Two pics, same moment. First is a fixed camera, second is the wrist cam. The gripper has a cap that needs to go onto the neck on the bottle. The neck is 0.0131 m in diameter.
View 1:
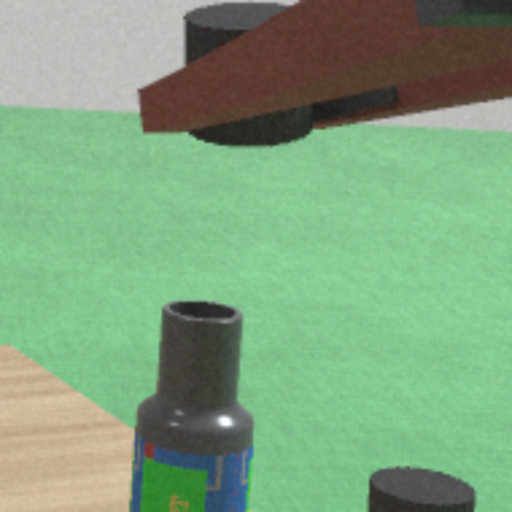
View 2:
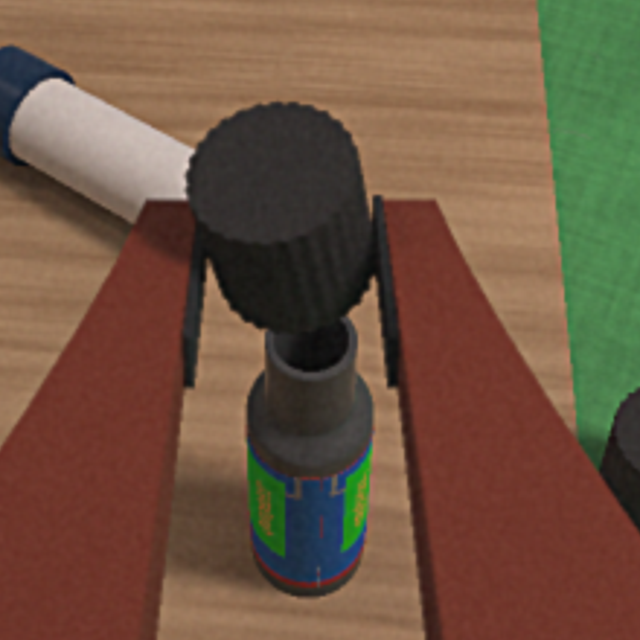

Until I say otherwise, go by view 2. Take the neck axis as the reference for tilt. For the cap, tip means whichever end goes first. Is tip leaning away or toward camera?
away
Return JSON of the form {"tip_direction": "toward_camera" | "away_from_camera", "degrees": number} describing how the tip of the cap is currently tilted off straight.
{"tip_direction": "away_from_camera", "degrees": 4}
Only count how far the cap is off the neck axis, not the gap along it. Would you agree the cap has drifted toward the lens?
Yes
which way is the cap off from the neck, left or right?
left
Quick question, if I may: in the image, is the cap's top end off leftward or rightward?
It is off 9° leftward.
